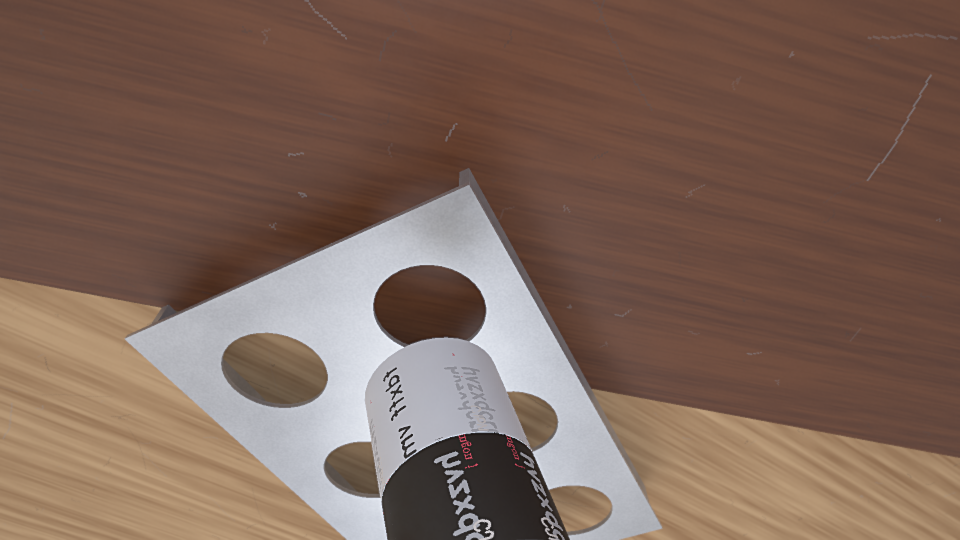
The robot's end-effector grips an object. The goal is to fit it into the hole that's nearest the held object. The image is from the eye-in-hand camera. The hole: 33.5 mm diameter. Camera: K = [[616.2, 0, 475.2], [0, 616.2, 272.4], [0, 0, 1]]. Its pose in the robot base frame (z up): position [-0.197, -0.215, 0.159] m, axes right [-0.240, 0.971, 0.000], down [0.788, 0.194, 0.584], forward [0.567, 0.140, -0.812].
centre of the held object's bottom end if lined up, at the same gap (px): [421, 400]
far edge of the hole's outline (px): [426, 352]

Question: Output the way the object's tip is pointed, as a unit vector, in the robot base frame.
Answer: [0.08, -0.25, -0.97]
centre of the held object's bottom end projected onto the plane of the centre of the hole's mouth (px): [439, 300]

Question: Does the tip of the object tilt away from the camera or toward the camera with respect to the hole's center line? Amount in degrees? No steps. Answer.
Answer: away, 3°

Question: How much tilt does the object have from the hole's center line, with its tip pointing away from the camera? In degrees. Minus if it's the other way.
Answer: 3
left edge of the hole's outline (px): [372, 306]

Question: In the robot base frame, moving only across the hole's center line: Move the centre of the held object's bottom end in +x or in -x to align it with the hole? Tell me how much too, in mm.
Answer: +x, 4.6 mm

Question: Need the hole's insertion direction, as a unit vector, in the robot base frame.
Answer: [0.00, 0.00, -1.00]
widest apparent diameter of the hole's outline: 113 px
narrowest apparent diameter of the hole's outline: 87 px

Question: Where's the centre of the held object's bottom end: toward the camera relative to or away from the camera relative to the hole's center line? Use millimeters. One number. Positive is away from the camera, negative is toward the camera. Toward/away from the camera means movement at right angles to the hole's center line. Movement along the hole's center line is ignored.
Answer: -4.3

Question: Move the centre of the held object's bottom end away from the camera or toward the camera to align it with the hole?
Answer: away

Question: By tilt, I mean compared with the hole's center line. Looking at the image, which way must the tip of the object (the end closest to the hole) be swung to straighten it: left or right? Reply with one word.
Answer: right

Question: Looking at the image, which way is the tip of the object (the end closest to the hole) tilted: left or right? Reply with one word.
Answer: left

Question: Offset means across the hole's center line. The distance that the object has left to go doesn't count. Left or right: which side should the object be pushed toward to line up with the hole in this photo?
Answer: left

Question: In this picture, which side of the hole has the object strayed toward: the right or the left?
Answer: It has strayed toward the right.
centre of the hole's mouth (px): [429, 311]

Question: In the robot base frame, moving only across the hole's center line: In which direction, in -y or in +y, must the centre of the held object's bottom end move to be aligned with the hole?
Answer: -y
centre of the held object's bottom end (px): [432, 389]
